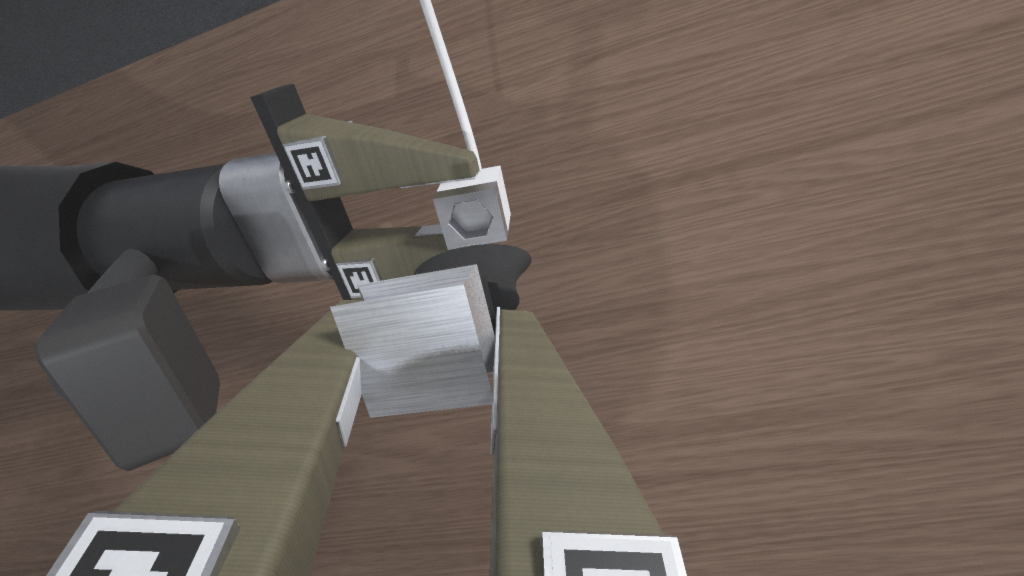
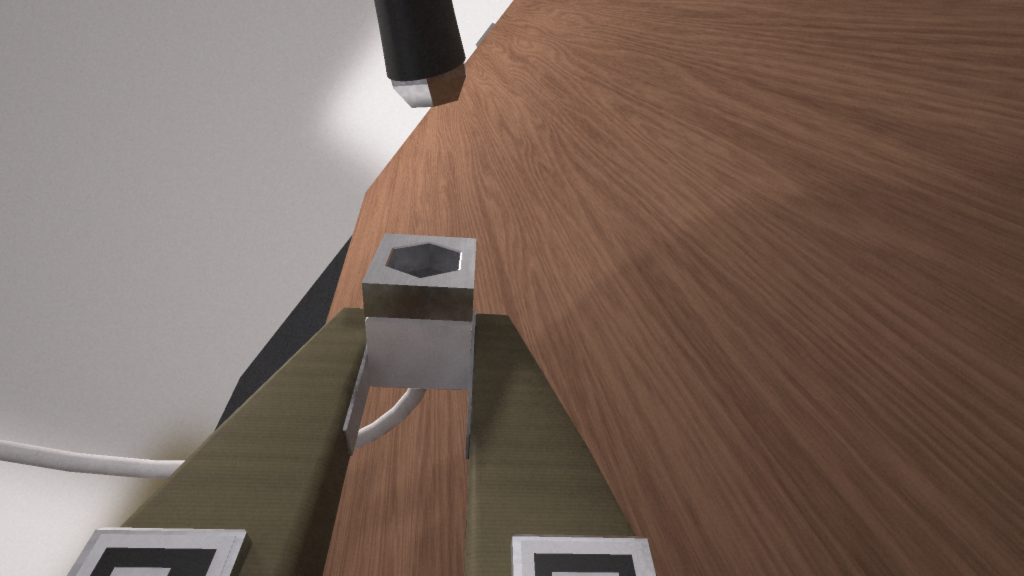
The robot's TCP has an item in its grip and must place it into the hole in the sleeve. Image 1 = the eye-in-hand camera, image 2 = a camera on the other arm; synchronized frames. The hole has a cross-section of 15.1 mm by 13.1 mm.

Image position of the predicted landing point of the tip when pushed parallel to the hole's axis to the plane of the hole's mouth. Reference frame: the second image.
(434, 248)

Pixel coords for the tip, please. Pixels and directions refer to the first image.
(475, 262)

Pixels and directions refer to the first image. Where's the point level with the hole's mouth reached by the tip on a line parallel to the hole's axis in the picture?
(484, 222)

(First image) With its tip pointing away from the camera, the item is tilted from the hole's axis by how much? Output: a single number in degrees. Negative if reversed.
10

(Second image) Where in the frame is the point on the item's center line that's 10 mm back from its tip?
(421, 36)

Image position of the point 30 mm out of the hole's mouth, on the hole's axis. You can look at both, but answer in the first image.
(457, 264)

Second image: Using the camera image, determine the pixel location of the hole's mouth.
(425, 258)

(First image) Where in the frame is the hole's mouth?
(470, 220)

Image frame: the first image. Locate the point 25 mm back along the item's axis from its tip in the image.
(455, 293)

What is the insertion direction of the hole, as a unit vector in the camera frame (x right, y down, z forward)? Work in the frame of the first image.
[0.06, -0.54, 0.84]

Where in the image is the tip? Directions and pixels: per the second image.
(435, 101)

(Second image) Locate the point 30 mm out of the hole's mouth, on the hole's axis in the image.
(423, 89)

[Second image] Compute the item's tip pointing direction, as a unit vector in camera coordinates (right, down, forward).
[0.14, 0.84, 0.53]

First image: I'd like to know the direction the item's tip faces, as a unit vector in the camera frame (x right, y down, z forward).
[0.13, -0.35, 0.93]

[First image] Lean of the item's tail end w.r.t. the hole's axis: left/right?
Left

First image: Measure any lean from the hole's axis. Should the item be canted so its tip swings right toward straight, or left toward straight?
Left
